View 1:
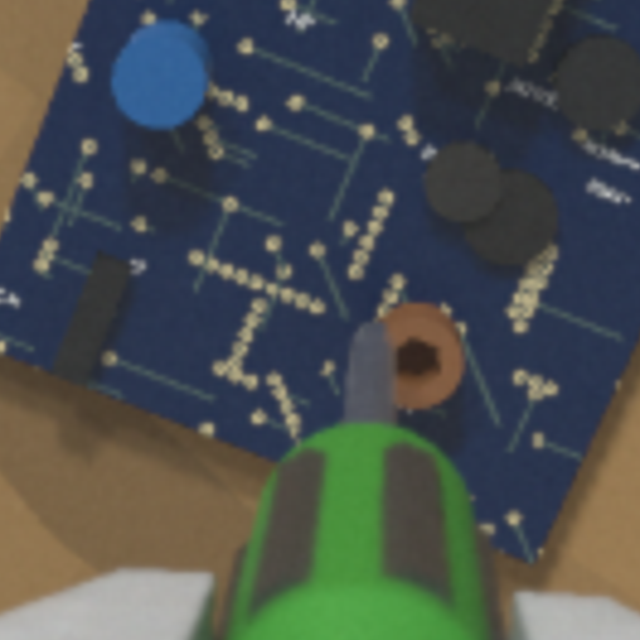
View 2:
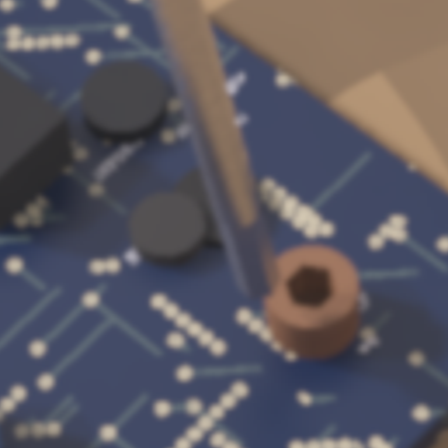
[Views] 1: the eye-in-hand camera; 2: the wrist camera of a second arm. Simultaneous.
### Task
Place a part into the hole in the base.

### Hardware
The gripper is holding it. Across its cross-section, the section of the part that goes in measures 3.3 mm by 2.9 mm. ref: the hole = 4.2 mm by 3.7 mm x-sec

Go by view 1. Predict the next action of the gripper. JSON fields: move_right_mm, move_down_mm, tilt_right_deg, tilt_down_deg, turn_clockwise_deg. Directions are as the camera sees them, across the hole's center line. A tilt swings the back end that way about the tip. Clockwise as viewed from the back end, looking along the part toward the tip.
{"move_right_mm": 3.2, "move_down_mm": 2.7, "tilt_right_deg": -1, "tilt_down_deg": 7, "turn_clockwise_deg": 19}
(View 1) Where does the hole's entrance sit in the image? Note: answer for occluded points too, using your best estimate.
(415, 363)
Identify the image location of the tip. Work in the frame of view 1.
(373, 341)
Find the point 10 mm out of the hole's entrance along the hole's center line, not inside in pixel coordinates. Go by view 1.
(415, 397)
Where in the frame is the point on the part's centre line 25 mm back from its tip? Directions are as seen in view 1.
(371, 388)
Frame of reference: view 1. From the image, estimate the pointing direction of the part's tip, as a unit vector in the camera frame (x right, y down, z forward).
[0.05, -0.20, 0.98]
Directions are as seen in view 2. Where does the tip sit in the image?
(260, 284)
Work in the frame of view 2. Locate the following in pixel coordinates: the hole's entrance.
(311, 286)
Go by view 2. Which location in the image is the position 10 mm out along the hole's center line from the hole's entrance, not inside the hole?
(306, 217)
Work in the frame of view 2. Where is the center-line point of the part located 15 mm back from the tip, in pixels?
(225, 168)
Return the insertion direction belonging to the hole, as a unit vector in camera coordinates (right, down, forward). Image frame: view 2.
[0.05, 0.50, 0.86]
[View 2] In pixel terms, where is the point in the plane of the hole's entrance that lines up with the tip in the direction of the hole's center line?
(262, 311)
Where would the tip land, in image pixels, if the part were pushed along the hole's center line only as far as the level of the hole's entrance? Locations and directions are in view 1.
(374, 328)
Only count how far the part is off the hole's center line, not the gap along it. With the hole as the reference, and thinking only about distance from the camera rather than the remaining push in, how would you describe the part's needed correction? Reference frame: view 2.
Further from the camera
